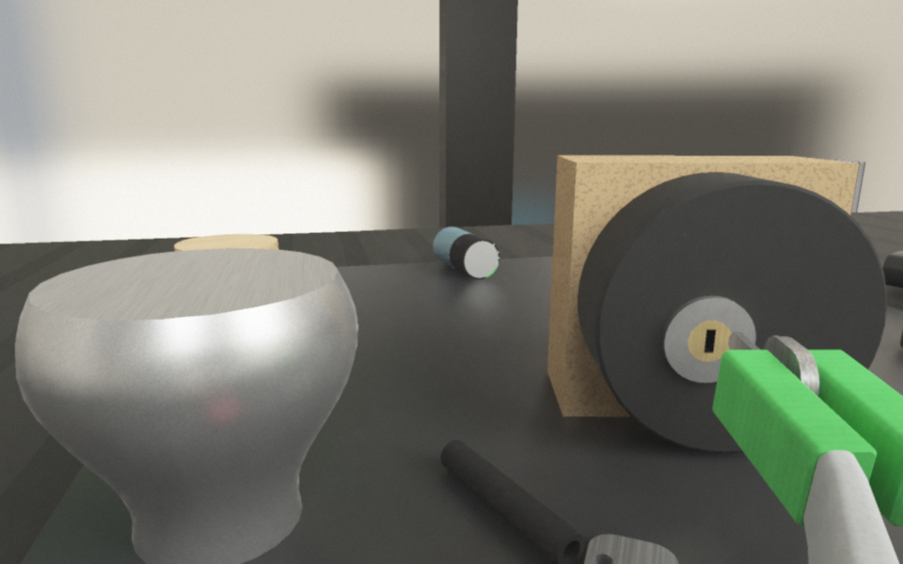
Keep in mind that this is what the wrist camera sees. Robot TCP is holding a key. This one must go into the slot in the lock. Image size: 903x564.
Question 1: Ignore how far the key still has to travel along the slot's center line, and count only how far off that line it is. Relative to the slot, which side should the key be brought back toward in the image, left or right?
Right
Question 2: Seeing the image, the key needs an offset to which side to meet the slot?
The right
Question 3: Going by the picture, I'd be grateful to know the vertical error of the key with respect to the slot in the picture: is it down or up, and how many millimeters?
Up, 7.6 mm
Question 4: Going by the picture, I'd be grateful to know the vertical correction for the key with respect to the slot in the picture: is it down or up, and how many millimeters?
Down, 7.6 mm
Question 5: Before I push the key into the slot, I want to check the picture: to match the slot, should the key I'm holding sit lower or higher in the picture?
lower
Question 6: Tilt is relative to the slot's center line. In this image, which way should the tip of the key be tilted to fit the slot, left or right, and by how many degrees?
Left, 8 degrees
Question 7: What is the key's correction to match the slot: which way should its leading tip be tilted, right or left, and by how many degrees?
Left, 8 degrees
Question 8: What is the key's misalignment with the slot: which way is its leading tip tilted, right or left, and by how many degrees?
Right, 8 degrees
